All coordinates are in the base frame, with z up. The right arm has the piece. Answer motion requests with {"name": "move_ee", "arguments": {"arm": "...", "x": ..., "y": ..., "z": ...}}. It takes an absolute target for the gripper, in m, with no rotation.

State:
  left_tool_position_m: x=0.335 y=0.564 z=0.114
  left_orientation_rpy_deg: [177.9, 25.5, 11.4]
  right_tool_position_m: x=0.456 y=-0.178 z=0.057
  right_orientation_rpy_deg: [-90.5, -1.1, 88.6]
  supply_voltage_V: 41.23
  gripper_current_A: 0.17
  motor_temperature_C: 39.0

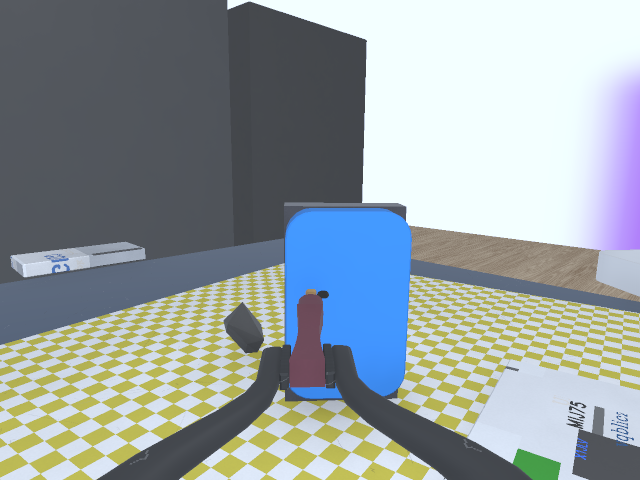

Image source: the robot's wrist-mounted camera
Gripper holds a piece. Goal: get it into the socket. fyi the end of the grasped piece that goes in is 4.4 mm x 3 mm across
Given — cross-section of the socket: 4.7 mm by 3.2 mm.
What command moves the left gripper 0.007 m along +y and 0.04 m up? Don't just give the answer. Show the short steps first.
Now at x=0.335 y=0.564 z=0.114
Move by x=0.000 y=0.007 z=0.040
x: 0.335 + 0.000 = 0.335
y: 0.564 + 0.007 = 0.571
z: 0.114 + 0.040 = 0.154
So: {"name": "move_ee", "arguments": {"arm": "left", "x": 0.335, "y": 0.571, "z": 0.154}}
